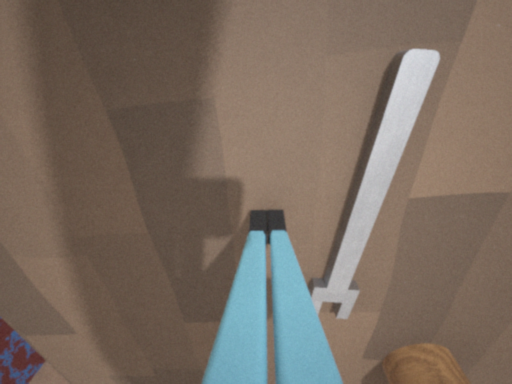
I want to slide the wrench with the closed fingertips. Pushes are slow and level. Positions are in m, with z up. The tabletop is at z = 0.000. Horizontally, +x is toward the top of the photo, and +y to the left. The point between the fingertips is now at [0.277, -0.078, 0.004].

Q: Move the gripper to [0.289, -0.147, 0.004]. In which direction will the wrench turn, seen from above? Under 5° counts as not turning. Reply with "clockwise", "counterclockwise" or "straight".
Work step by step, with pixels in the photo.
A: The push goes from [267, 214] to [392, 198].
In the photo, it goes mostly right.
The center of mass is at [353, 233].
The push's line passes above the center of mass.
Pushing right, above the center of mass, turns it clockwise.
Answer: clockwise
